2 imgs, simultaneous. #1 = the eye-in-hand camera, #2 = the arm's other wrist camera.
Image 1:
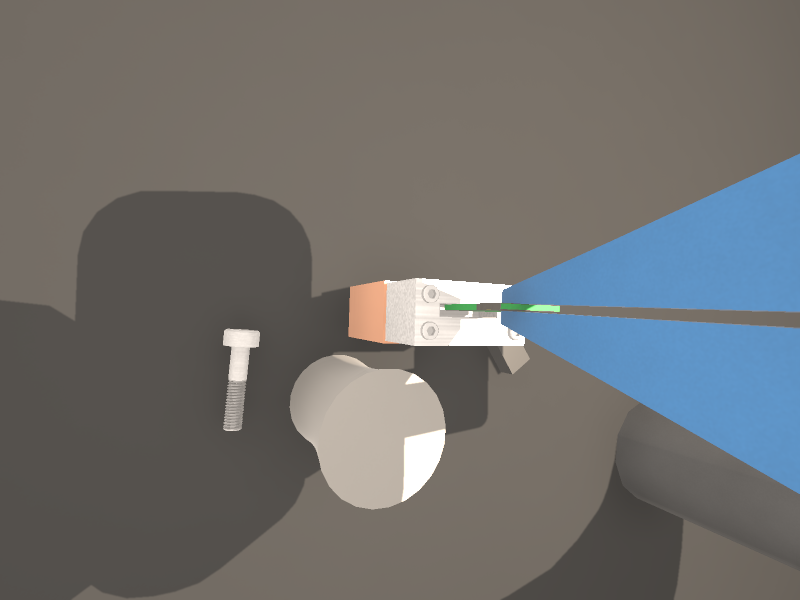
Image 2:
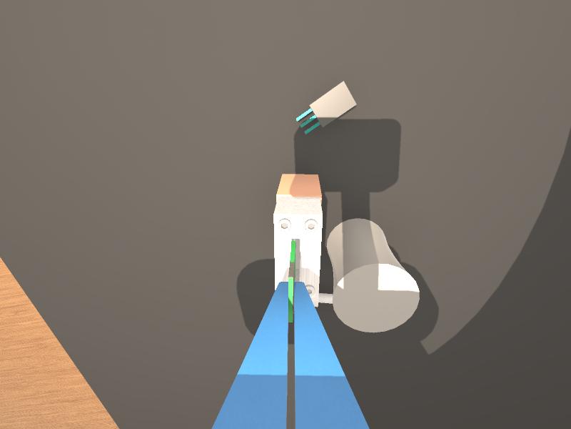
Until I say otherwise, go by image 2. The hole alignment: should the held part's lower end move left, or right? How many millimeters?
Right, 1.0 mm
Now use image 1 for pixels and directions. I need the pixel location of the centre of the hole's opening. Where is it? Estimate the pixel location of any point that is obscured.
(470, 311)
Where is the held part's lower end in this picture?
(471, 308)
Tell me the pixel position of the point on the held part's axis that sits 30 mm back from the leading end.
(526, 307)
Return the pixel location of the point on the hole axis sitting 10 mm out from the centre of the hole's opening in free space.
(486, 311)
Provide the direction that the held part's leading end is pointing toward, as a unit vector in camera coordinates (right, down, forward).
[-0.42, 0.03, 0.91]
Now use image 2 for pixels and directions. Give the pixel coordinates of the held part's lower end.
(293, 260)
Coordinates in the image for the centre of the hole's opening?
(295, 261)
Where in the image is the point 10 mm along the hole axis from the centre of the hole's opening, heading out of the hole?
(294, 272)
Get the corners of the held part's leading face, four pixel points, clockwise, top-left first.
(291, 240), (295, 240), (295, 279), (291, 279)
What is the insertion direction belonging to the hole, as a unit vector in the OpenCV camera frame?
[0.06, -0.38, 0.92]
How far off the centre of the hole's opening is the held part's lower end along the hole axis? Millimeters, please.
0.2 mm
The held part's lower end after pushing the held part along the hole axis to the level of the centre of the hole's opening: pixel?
(293, 260)
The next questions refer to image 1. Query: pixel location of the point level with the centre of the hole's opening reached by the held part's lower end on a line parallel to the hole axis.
(470, 308)
